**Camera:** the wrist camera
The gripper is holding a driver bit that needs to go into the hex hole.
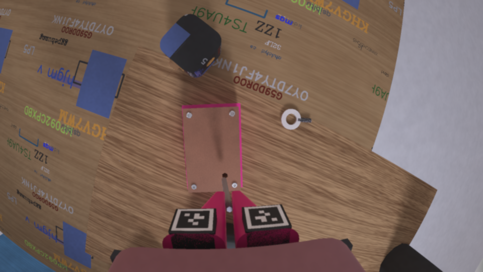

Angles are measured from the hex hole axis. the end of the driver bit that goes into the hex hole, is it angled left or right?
left
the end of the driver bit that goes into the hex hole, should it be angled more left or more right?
right
